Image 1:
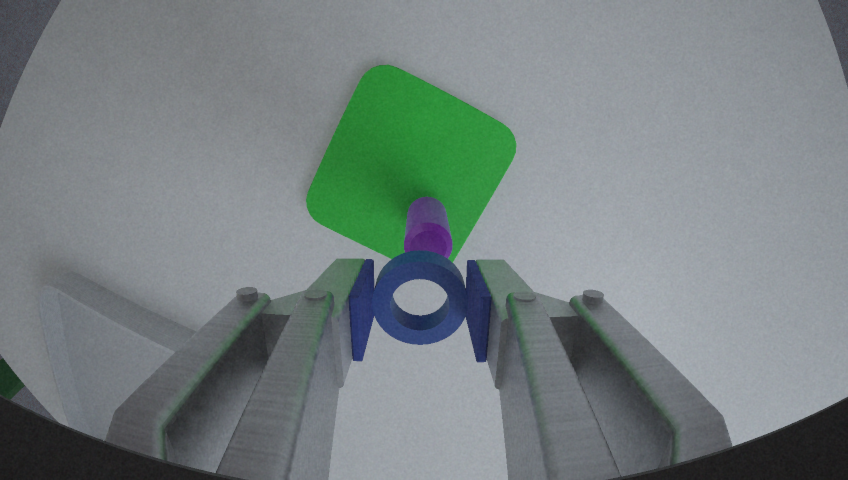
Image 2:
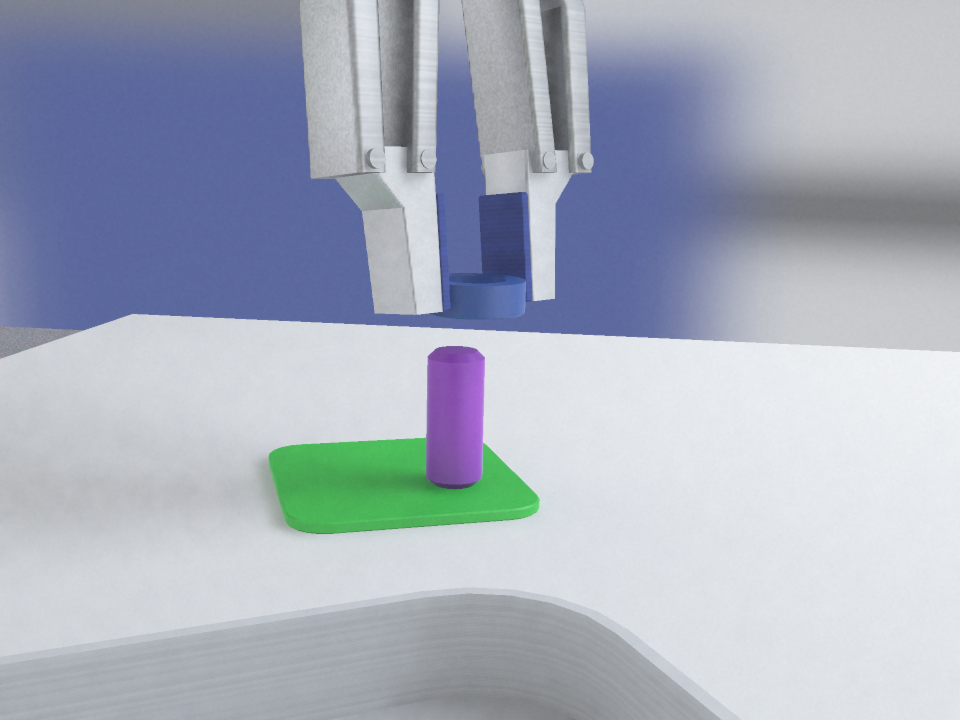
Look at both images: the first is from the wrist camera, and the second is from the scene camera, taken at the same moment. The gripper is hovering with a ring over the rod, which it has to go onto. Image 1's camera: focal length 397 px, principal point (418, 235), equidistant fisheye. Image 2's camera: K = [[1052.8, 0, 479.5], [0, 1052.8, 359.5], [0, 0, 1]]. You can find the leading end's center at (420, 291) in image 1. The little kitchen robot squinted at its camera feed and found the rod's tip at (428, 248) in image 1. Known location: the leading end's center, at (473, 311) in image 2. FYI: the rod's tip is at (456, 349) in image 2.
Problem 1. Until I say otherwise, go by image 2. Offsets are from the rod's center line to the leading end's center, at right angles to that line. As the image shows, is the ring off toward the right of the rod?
Yes

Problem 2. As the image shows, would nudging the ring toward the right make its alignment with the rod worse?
Yes

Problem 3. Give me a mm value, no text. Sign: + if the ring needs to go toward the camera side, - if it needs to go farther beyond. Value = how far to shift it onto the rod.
-8

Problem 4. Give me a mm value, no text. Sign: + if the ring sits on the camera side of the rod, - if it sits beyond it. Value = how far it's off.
8

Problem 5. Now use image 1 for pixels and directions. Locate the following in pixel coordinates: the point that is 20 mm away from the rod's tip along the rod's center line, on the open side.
(429, 275)

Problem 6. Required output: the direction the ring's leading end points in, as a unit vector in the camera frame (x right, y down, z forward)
[0.01, -0.34, 0.94]

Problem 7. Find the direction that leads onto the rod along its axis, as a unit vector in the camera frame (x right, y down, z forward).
[0.01, -0.34, 0.94]

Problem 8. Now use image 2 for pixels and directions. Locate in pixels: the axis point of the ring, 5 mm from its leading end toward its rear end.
(474, 292)

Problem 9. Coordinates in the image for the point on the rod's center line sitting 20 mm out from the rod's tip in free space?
(457, 275)

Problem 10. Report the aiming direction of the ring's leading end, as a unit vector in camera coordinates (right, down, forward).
[-0.02, 0.98, 0.20]

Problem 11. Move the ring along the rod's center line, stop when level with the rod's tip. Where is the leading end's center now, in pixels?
(472, 356)

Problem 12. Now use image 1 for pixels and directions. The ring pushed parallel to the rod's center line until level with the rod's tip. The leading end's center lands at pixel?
(420, 274)
